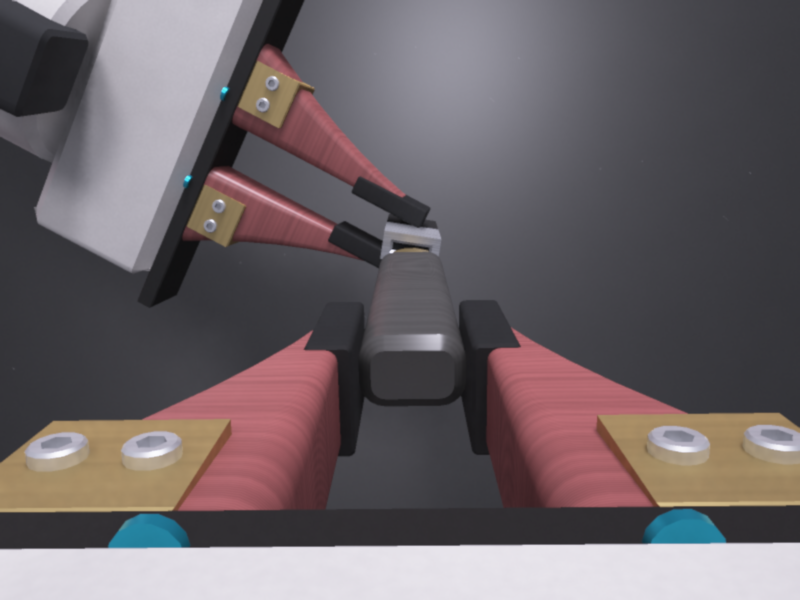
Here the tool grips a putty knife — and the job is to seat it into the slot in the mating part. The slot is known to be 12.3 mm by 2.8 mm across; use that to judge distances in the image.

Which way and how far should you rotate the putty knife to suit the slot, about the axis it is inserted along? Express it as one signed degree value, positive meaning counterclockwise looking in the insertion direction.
-10°
